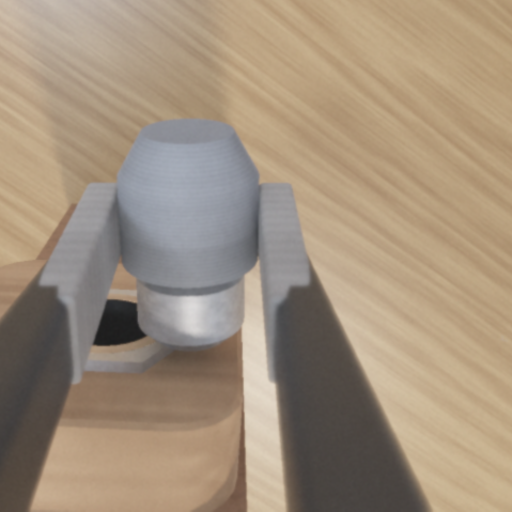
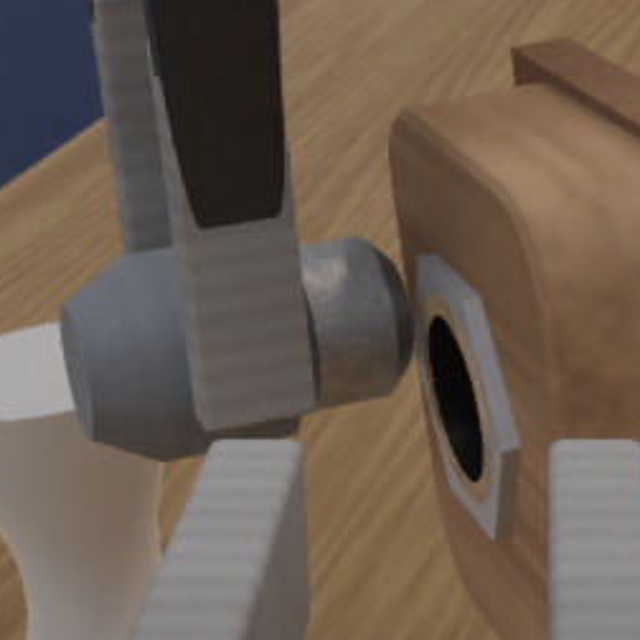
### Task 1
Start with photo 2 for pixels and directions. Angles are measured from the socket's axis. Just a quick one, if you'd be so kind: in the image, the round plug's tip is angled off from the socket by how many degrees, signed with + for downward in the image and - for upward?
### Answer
+2°

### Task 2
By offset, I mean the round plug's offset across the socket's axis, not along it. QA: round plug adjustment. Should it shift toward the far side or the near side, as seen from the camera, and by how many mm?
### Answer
Near side, 12.2 mm

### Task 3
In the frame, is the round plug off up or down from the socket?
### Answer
up

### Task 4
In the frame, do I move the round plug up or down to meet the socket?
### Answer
down

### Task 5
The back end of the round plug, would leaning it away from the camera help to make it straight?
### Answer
Yes

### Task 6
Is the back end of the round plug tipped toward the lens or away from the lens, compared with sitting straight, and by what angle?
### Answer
Toward the lens, 4°
